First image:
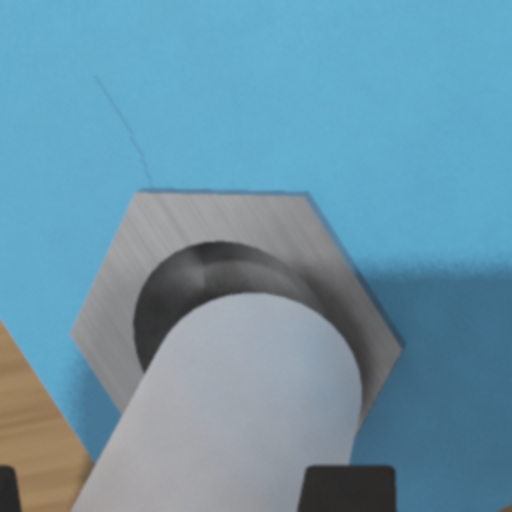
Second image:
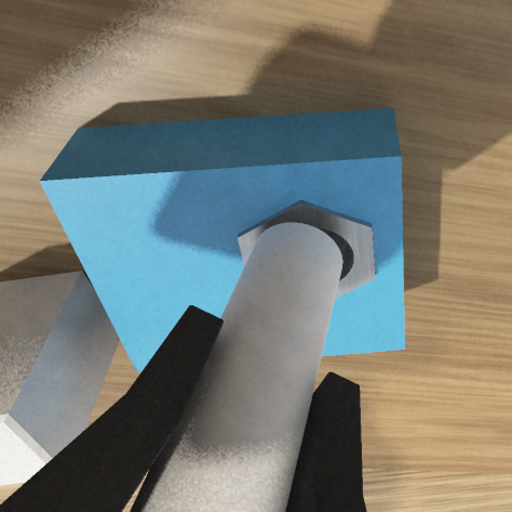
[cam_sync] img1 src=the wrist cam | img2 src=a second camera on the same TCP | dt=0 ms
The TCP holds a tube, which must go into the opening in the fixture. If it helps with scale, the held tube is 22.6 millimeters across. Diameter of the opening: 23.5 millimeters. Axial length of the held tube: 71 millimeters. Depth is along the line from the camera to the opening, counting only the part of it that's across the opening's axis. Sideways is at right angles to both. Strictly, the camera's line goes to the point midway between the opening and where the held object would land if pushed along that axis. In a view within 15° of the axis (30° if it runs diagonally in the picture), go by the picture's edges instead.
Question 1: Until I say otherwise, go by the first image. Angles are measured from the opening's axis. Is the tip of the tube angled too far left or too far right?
Too far left
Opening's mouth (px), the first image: [231, 341]
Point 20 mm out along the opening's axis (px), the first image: [146, 439]
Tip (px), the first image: [256, 391]
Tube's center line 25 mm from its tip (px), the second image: [270, 340]
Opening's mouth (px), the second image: [309, 259]
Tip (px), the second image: [298, 258]
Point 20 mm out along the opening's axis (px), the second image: [305, 326]
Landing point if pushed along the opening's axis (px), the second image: [299, 246]
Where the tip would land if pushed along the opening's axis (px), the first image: [270, 373]
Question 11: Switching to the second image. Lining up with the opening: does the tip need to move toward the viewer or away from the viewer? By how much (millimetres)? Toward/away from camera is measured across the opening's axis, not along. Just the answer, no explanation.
5 mm away
